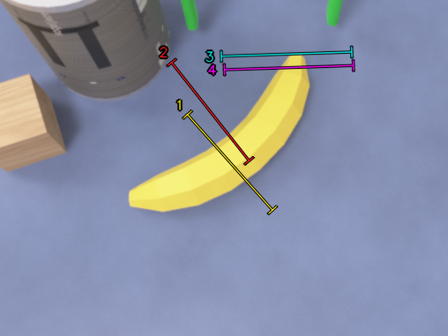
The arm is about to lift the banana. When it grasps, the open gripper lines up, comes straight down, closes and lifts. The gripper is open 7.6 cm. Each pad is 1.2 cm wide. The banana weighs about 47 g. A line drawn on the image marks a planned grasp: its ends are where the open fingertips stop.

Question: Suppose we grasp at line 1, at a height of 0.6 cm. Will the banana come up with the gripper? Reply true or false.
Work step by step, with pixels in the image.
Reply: Open fingertips: [187, 114] and [272, 210]
Way in: clear.
The fingers overlap it by 1.8 cm from their tips.
Width at the pads: 2.7 cm
Once gripped, the pads press on it head-on.
Weight: about 47 g
Center of mass: [237, 145], 1.0 cm horizontally from the middle of where it's gripped
The pads can hold that.
Answer: true
